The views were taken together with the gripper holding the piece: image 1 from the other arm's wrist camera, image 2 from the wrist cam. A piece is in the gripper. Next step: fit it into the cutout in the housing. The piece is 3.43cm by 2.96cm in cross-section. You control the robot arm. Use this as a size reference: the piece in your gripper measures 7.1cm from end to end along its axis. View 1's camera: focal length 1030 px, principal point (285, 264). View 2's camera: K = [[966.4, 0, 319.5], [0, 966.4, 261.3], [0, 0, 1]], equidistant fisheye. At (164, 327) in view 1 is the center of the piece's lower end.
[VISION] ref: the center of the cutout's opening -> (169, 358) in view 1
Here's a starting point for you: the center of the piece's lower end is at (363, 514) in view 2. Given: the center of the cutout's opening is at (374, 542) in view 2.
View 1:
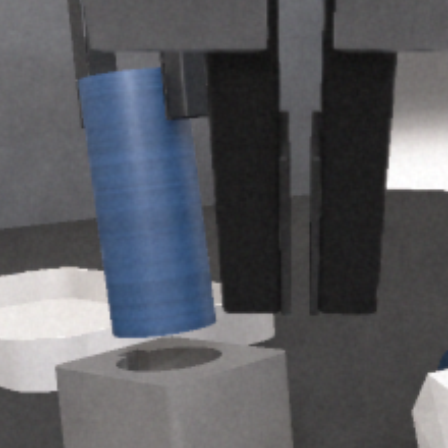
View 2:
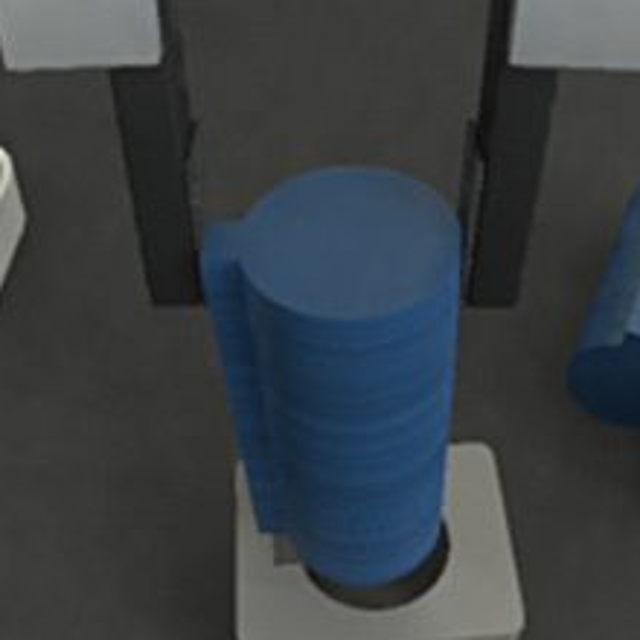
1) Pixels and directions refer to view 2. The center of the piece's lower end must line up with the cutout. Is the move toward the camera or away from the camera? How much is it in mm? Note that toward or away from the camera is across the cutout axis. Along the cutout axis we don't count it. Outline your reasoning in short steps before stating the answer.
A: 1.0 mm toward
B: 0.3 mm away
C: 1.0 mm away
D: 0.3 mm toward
View 2: tip at (363, 514), cutout at (374, 542)
View 1: tip at (164, 327), cutout at (169, 358)
Let g be the gap along the axis, d the offset away from view 2's camera, and s the offset to the right in view 2
s ≈ -2.4 mm
In view 2 it looks 5.0 mm out along the axis: 0.49 g + 0.87 d + 0.01 s = 5.0
In view 1 it looks 8.8 mm out along the axis: 0.98 g + 0.11 d - 0.18 s = 8.8
Solving: g = 8.4 mm, d = 1.0 mm
Final answer: A

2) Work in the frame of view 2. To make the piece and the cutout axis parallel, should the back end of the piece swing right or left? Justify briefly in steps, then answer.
Tip at (363, 514)
50 mm back along its center line: (354, 342)
If it were straight, that would be at (371, 341)
The difference has a component of 16.9 px left
At about 6.77 px/mm, that's 16.9 / 6.77 = 2.5 mm
Its back end leans asin(2.5 / 50) = 3° that way, so its tip points right
Final answer: Right

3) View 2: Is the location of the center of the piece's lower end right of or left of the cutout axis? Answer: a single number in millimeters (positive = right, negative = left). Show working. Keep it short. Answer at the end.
Tip at (363, 514), cutout at (374, 542)
Gap along the axis ≈ 8.5 mm
Pushed straight in, it lands at (361, 536)
Its miss has a component of 12.5 px left
Scale that way ≈ 5.14 px/mm
Offset = 12.5 / 5.14 = 2.4 mm
Final answer: -2.4

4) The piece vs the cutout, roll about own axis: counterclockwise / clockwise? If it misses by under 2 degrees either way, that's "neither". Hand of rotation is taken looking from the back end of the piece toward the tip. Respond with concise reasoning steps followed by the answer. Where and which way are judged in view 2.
Across its tip, its midline runs from (272, 516) to (454, 511)
Matched to the cutout, that would run from (272, 521) to (453, 506)
So it's rolled about 4° clockwise
Final answer: Clockwise
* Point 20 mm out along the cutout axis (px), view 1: (162, 289)
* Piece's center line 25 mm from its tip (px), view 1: (153, 240)
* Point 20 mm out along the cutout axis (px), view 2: (378, 487)
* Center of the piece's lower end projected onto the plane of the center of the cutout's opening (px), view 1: (167, 356)
